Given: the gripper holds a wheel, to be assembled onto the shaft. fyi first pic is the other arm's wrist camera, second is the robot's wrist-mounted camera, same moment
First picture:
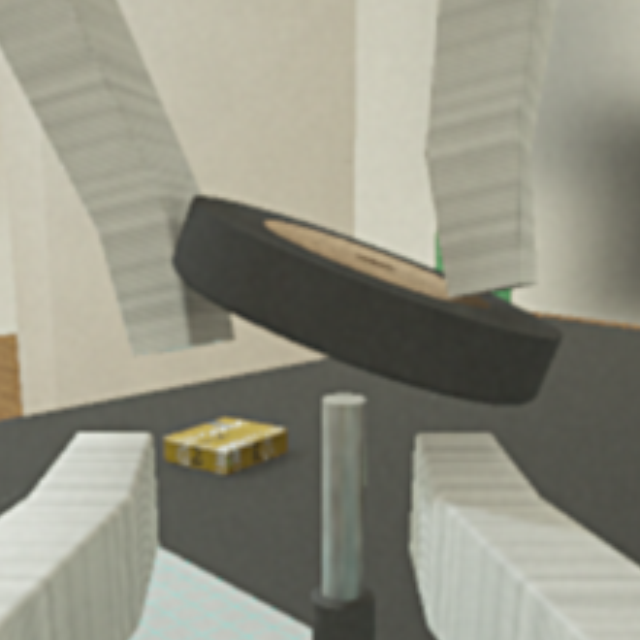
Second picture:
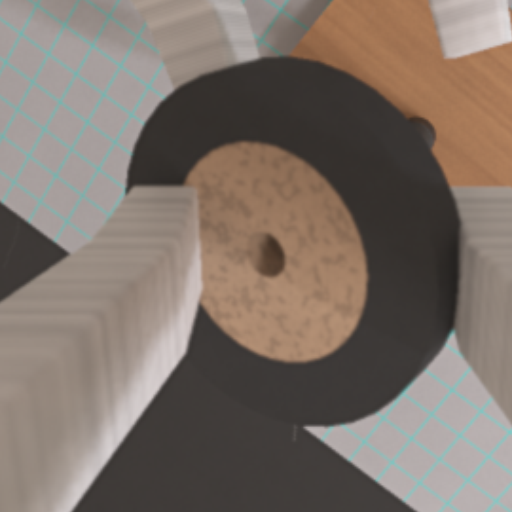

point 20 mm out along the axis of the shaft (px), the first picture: (344, 256)
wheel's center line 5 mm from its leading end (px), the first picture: (366, 293)
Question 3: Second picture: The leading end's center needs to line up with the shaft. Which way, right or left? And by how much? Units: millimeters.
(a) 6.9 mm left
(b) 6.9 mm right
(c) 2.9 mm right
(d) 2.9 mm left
c
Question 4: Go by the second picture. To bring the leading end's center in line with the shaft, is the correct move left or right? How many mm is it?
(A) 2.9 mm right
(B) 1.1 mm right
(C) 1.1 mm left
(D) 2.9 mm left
A
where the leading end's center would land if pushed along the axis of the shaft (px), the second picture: (320, 211)
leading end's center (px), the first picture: (352, 329)
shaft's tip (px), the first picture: (343, 399)
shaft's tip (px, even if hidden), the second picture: (339, 254)
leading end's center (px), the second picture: (303, 232)
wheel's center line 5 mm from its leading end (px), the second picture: (283, 244)
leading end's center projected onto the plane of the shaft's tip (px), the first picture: (352, 412)
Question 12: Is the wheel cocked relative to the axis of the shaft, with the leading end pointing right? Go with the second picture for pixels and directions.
yes
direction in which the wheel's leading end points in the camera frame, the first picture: [-0.34, 0.91, 0.25]
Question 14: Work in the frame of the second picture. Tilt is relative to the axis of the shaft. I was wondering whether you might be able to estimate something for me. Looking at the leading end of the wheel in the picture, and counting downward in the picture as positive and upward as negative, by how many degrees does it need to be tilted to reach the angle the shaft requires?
+5°
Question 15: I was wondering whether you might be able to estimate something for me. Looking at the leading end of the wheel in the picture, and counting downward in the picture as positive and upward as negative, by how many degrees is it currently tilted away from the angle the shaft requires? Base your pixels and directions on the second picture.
-5°
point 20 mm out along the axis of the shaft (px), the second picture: (309, 300)
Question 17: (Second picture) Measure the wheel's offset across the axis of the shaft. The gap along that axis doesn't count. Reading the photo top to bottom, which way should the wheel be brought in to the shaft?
Toward the bottom
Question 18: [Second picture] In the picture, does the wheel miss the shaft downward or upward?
It misses upward in the picture.
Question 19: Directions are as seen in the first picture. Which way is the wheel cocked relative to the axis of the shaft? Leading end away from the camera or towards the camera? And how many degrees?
0 degrees
